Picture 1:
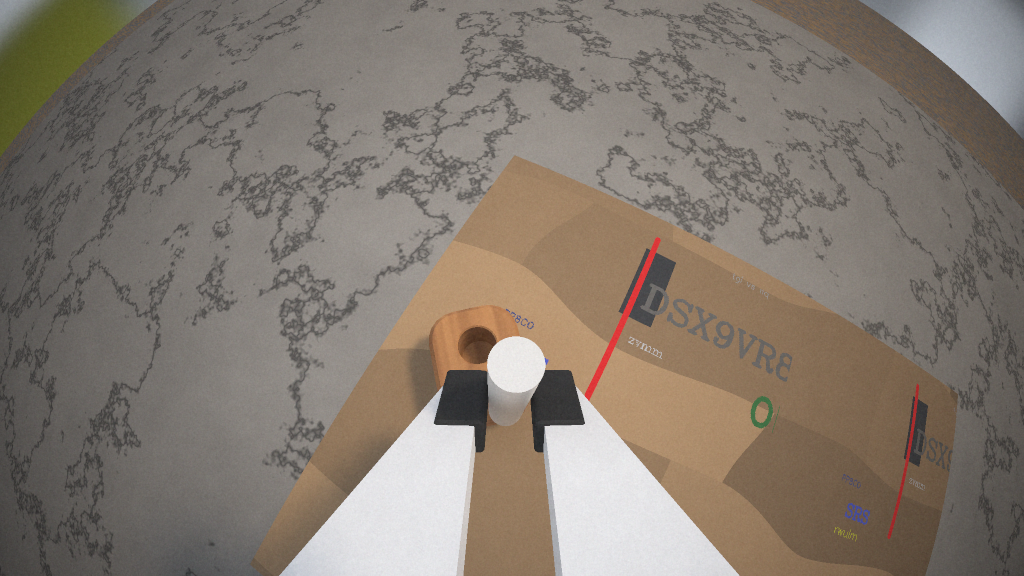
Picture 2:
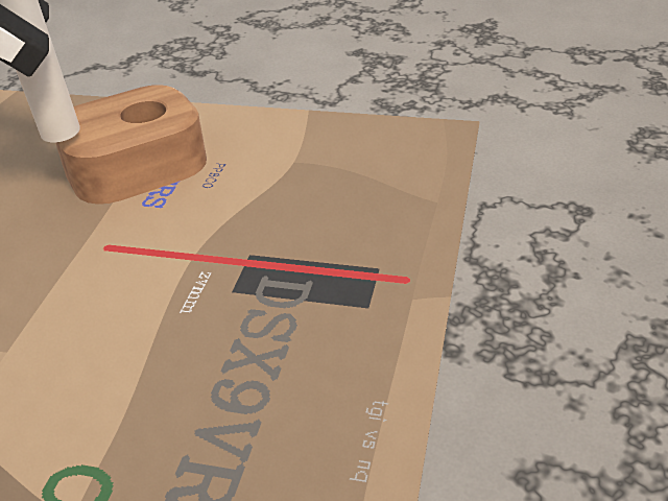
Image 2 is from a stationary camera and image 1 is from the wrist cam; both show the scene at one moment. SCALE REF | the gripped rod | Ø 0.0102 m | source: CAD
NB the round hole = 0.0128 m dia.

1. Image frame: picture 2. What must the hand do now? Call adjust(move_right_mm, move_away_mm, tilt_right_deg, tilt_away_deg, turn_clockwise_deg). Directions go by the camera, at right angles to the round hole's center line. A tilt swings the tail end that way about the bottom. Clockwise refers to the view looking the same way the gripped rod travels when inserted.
adjust(22.4, 7.7, 2, 2, 0)
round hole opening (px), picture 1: (477, 344)
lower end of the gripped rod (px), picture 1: (505, 409)
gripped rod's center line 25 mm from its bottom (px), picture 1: (508, 395)
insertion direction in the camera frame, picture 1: [0.00, 0.42, 0.91]
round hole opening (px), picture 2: (143, 110)
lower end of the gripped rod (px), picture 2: (60, 131)
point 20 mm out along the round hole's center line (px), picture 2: (127, 43)
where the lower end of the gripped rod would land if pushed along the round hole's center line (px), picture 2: (63, 141)
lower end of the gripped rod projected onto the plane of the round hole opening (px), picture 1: (505, 411)
